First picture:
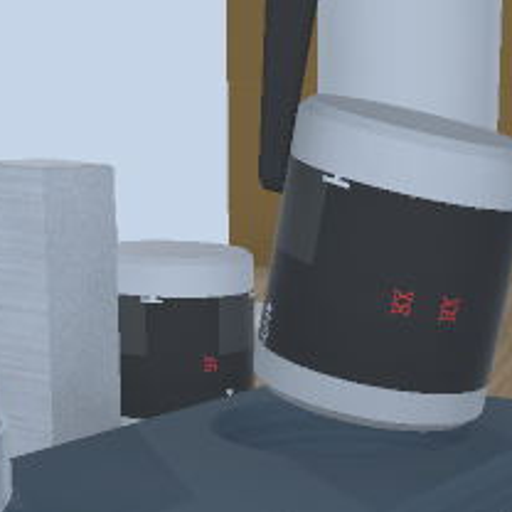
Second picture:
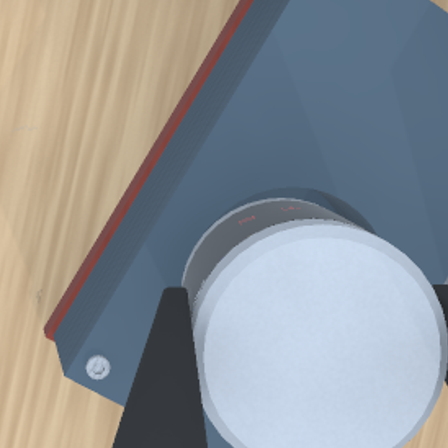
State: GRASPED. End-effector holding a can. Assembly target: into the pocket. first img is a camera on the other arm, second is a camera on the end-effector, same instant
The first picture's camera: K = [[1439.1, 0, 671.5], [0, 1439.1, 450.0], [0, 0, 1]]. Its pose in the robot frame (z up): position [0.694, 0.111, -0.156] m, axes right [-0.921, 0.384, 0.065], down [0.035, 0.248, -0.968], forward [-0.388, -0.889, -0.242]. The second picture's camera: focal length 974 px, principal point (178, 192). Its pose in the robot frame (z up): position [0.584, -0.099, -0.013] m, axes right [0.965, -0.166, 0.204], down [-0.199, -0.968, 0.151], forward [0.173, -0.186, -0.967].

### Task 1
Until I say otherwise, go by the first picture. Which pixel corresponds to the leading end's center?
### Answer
(368, 395)

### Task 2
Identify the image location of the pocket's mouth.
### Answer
(345, 424)

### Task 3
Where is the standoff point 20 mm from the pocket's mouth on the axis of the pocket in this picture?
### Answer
(346, 324)

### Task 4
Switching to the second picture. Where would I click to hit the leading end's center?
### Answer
(278, 295)

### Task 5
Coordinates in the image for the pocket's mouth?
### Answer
(288, 295)

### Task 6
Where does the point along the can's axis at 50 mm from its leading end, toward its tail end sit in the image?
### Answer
(318, 350)

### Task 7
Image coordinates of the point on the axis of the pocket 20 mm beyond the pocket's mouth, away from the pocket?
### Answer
(317, 319)

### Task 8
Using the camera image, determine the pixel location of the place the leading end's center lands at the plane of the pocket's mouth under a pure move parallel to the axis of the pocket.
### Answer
(270, 288)

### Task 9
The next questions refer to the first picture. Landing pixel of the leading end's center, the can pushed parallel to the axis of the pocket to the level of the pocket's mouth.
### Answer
(367, 426)

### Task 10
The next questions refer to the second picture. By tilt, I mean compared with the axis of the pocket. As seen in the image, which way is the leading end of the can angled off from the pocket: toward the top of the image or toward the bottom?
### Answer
bottom

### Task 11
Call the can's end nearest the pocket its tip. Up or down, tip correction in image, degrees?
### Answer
Up 4.0°

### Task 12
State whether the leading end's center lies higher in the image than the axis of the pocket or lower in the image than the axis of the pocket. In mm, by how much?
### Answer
Higher, 2.0 mm

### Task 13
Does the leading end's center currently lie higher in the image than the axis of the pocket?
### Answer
Yes

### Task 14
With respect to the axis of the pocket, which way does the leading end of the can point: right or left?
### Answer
Right

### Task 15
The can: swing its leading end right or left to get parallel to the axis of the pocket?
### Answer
Left
